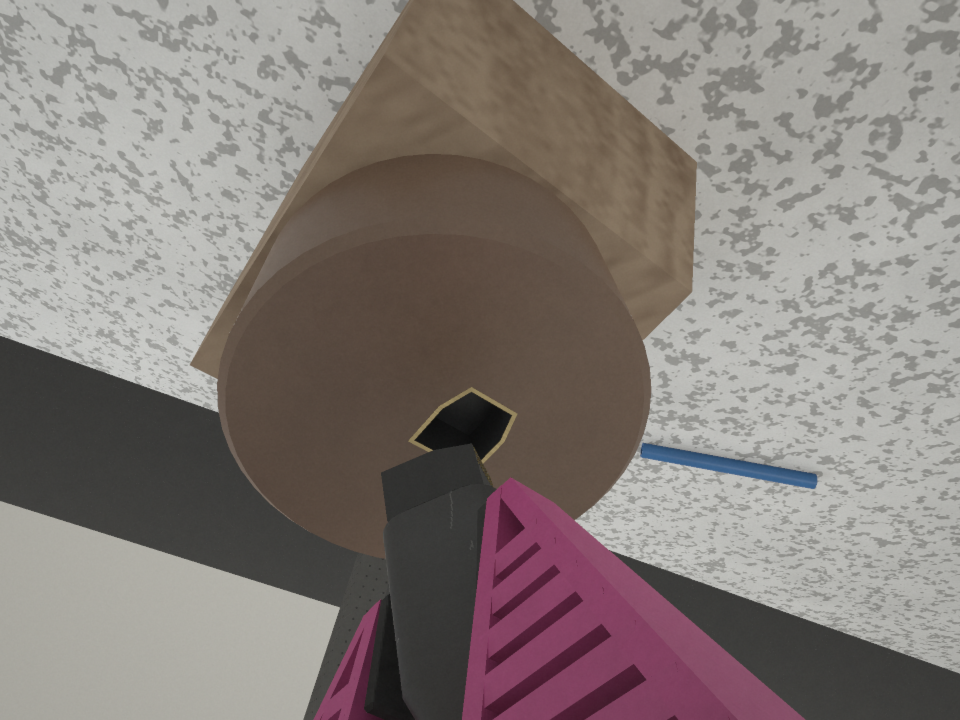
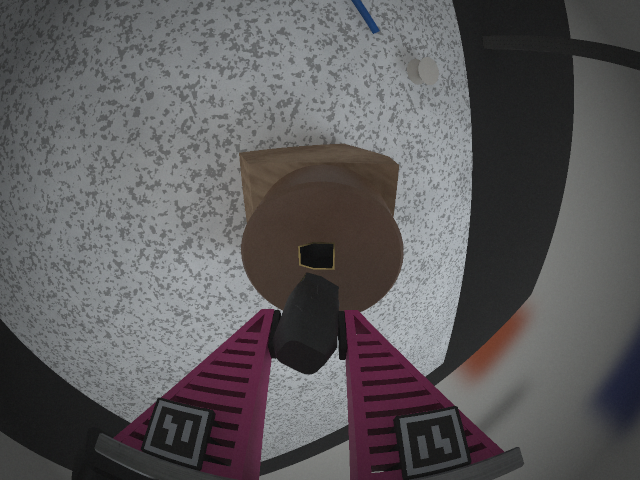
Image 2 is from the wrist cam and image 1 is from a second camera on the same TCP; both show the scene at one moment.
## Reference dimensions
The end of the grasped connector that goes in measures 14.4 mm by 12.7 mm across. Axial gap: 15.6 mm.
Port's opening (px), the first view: (467, 430)
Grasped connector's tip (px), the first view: (439, 477)
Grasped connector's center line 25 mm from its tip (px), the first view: (471, 617)
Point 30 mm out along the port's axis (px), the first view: (475, 564)
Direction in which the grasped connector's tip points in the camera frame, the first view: [-0.21, -0.58, 0.79]
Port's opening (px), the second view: (316, 256)
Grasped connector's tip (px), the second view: (315, 288)
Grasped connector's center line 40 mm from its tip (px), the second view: (301, 358)
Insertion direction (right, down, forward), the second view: [0.03, -0.48, 0.87]
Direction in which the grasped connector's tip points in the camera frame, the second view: [0.09, -0.34, 0.94]
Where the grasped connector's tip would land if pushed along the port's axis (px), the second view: (317, 267)
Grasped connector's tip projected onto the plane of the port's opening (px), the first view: (438, 416)
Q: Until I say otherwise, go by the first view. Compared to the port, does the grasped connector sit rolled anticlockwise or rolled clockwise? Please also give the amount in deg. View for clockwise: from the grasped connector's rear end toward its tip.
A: Clockwise, 32 degrees
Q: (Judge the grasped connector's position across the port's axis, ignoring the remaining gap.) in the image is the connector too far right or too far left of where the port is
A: too far left
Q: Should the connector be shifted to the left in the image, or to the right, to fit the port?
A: It should be shifted to the right.
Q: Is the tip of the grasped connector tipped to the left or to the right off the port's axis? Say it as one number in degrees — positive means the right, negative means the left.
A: -9
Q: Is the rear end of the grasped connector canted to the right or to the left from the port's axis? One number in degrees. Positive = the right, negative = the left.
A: 9
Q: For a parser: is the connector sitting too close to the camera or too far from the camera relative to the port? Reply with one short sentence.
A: It is too close to the camera.
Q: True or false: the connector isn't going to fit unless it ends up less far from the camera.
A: False
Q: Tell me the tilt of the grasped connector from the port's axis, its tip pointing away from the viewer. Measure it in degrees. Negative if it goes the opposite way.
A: -3
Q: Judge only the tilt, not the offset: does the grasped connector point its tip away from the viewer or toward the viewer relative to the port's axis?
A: Toward
